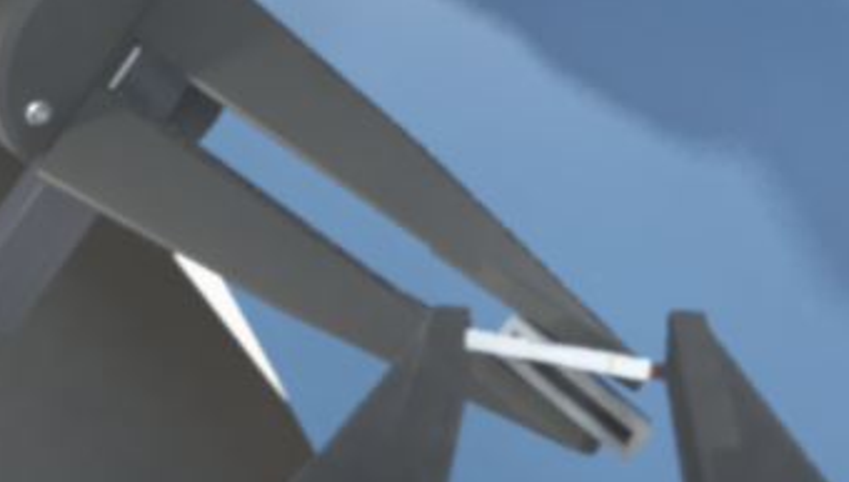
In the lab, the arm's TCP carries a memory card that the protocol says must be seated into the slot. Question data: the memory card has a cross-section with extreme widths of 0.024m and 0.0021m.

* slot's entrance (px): (569, 388)
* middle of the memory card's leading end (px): (612, 361)

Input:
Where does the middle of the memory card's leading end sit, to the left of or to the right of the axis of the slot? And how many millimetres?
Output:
6.7 mm right

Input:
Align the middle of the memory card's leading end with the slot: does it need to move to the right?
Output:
no

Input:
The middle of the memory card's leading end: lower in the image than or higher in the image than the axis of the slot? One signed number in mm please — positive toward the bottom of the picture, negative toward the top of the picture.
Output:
-4.3

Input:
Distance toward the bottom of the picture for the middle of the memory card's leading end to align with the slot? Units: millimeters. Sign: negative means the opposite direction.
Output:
4.3

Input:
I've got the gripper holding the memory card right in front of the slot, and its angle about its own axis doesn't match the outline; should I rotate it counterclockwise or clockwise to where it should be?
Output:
Rotate it 30° clockwise.

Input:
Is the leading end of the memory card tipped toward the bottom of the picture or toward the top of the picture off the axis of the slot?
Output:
down

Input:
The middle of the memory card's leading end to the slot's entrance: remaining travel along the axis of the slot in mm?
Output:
Unclear from nearly end-on: about 0 to 9 mm. A side view would help.
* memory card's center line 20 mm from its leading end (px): (578, 357)

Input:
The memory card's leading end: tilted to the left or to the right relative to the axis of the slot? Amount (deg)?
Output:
11° right

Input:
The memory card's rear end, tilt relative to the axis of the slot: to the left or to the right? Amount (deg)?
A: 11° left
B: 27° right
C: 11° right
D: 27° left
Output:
A

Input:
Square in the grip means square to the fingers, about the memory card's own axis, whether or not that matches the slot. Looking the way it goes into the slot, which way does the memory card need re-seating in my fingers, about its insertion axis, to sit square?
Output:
Counterclockwise

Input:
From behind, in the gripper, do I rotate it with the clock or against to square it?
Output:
against
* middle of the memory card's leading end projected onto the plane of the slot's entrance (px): (613, 360)
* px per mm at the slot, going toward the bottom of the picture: 6.5
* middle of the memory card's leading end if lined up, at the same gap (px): (568, 389)
